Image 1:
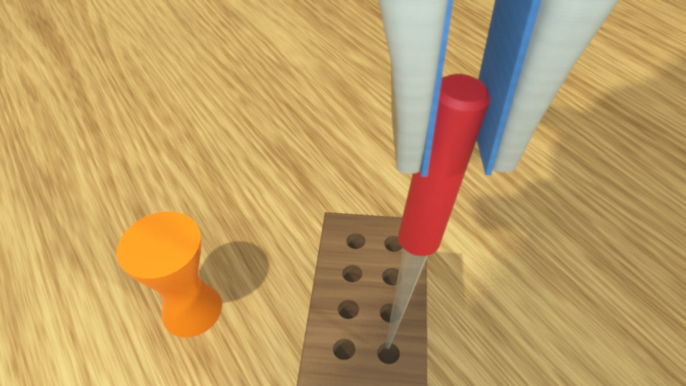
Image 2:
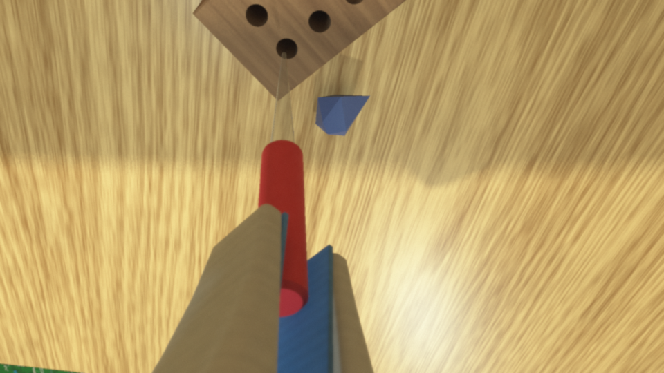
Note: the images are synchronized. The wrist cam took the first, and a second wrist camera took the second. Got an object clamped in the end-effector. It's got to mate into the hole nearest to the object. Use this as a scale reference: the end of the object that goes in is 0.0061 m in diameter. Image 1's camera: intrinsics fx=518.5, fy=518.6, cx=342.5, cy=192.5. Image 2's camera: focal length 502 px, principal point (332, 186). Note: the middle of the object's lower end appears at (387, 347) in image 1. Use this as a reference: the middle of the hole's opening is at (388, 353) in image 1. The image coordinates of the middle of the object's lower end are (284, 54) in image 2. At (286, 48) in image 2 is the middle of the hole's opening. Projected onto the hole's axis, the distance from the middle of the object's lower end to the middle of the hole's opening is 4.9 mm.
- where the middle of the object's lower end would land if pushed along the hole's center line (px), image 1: (386, 353)

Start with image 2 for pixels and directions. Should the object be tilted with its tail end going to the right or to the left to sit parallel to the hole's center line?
left

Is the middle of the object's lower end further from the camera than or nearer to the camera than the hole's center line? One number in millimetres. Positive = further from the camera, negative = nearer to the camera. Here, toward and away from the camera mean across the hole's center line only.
0

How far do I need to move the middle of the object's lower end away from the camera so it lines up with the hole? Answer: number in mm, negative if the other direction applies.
0
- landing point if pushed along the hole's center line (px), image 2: (285, 48)

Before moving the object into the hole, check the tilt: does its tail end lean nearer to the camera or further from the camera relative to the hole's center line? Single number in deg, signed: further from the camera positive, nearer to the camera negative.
2

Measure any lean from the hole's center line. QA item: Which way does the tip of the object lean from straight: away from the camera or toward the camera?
The tip leans 2° toward the camera.
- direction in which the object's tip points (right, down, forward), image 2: [-0.07, -0.63, 0.77]
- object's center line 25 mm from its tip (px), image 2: (283, 93)
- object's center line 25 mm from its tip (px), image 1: (399, 305)
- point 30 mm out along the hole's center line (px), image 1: (393, 304)
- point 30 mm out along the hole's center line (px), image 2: (278, 90)
